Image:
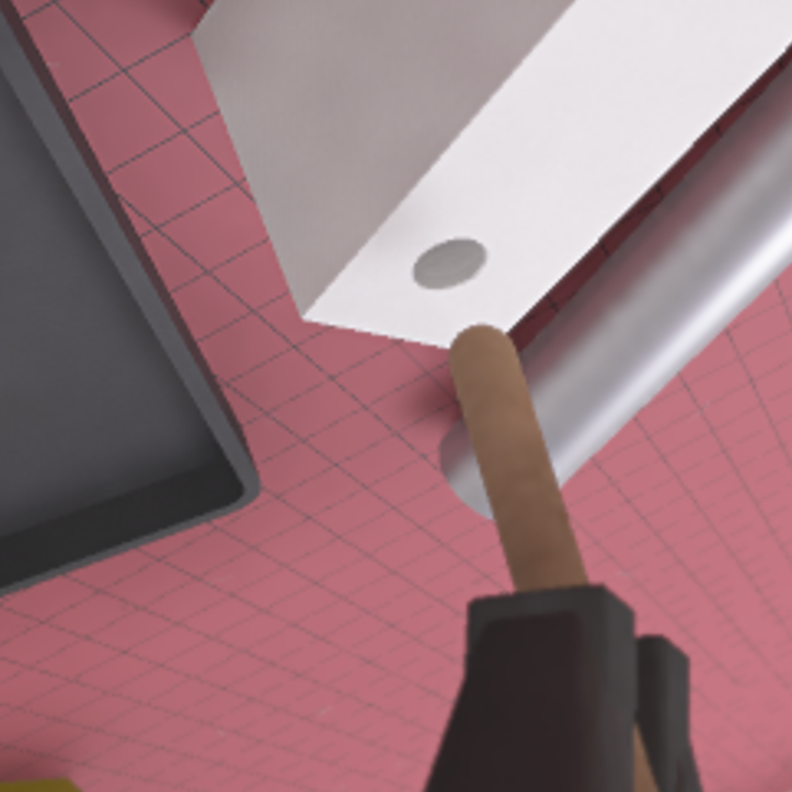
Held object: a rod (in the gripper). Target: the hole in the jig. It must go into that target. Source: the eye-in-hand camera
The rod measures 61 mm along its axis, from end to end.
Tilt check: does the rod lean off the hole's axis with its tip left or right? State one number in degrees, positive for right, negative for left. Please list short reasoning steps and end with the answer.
Tip at (474, 332)
20 mm back along its center line: (529, 513)
If it were straight, that would be at (554, 511)
The difference has a component of 23.4 px left
At about 11.59 px/mm, that's 23.4 / 11.59 = 2.0 mm
Its rear end leans asin(2.0 / 20) = 6° that way, so its tip points right
Final answer: 6

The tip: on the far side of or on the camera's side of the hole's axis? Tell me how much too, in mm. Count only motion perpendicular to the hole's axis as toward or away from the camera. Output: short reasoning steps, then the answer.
Tip at (474, 332), hole at (449, 265)
Gap along the axis ≈ 9.9 mm
Pushed straight in, it lands at (438, 251)
Its miss has a component of 17.8 px towards the camera
Scale that way ≈ 6.26 px/mm
Offset = 17.8 / 6.26 = 2.8 mm
Final answer: Camera's side, 2.8 mm

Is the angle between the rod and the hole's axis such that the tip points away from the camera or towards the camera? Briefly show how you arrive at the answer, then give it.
Tip at (474, 332)
20 mm back along its center line: (529, 513)
If it were straight, that would be at (554, 511)
The difference has a component of 6.0 px towards the camera
At about 4.91 px/mm, that's 6.0 / 4.91 = 1.2 mm
Its rear end leans asin(1.2 / 20) = 3° that way, so its tip points away from the camera
Final answer: Away
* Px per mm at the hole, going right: 10.3
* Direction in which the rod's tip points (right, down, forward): [-0.31, -0.84, 0.44]
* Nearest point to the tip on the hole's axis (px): (485, 345)
